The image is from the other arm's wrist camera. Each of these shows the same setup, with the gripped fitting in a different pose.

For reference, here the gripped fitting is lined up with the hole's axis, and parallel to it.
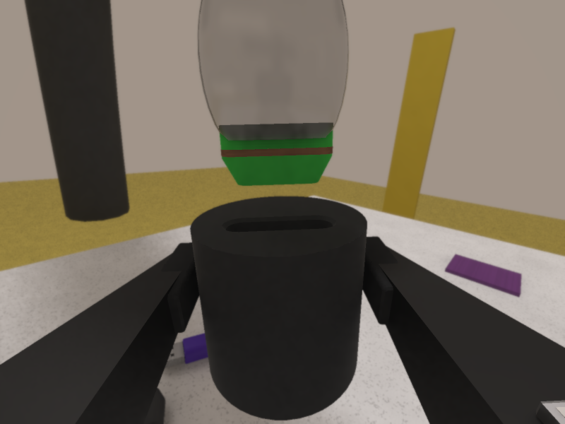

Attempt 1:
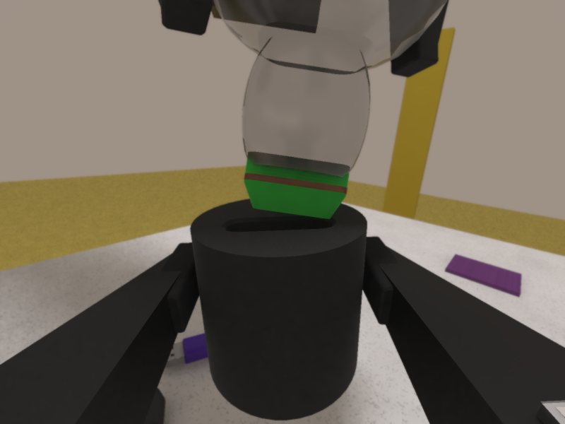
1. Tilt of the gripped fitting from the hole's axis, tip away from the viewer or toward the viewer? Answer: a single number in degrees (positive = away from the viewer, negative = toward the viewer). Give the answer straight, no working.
-16.3
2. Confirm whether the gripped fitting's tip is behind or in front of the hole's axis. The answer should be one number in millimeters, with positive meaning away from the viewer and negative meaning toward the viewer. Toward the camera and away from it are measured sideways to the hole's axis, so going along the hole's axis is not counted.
0.2
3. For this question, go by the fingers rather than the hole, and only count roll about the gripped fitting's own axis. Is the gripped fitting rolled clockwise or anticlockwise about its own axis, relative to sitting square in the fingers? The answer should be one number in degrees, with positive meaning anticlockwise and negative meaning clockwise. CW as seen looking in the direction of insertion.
-25.1
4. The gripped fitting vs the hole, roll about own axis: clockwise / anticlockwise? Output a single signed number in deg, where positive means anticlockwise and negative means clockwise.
-2.9
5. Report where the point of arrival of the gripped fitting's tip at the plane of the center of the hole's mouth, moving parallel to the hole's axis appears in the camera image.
(291, 222)
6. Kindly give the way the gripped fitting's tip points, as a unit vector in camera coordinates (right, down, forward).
[-0.14, 0.99, 0.02]
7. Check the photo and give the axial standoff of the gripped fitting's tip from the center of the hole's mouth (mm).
2.3 mm

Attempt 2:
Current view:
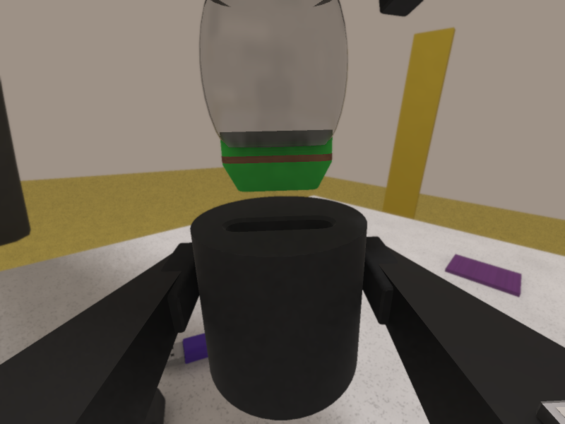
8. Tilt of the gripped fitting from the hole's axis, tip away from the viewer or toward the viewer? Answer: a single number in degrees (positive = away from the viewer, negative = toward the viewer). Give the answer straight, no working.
-0.1
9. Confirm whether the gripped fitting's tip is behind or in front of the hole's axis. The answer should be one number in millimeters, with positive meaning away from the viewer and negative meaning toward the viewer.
0.2
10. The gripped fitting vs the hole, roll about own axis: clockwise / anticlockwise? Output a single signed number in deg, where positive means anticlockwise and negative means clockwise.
0.0
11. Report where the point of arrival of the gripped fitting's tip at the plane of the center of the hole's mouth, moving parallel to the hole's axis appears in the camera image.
(279, 222)
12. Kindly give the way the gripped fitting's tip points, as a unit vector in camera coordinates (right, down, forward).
[0.02, 0.96, 0.29]
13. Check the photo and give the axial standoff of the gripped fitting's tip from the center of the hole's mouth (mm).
8.5 mm

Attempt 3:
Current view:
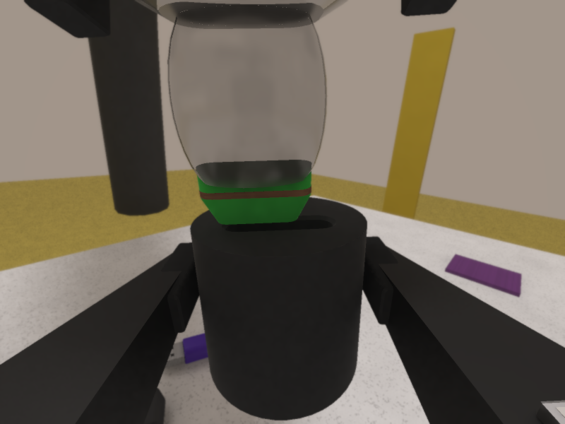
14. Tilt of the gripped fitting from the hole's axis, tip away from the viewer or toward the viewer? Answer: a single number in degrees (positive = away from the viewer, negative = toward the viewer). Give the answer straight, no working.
6.6
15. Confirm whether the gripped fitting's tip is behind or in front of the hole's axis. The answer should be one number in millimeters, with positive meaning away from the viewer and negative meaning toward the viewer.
-1.3
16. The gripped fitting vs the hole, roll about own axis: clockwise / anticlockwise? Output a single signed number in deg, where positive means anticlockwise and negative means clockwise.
0.0
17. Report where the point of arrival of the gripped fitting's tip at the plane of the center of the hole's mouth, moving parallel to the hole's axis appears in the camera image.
(258, 225)
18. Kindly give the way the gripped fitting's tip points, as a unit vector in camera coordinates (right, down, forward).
[0.02, 0.92, 0.40]
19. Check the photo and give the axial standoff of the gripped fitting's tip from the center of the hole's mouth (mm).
1.8 mm

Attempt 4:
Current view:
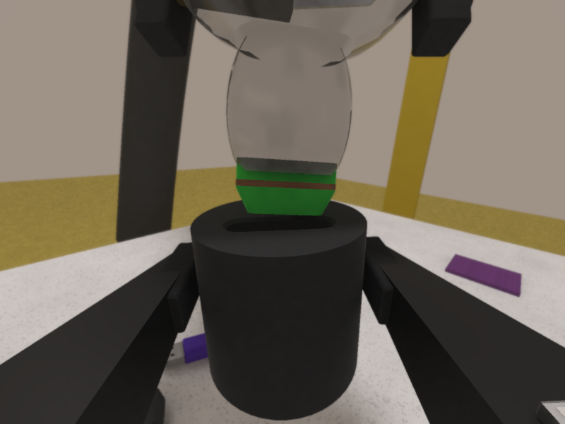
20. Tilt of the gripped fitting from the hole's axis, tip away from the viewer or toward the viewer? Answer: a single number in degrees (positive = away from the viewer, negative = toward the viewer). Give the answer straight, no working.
-10.7
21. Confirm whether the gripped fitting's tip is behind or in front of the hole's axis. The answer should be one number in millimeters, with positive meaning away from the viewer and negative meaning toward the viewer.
2.4
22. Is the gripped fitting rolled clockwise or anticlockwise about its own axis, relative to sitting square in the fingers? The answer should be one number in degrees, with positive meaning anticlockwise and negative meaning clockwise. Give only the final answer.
16.1
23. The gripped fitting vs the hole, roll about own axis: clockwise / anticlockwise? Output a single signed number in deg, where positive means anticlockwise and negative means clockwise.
6.6
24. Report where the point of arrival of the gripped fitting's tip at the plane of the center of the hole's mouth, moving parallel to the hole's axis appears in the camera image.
(285, 219)
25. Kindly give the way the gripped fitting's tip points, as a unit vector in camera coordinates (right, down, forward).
[-0.05, 0.99, 0.11]
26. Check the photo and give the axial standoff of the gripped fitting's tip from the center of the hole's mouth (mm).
1.6 mm
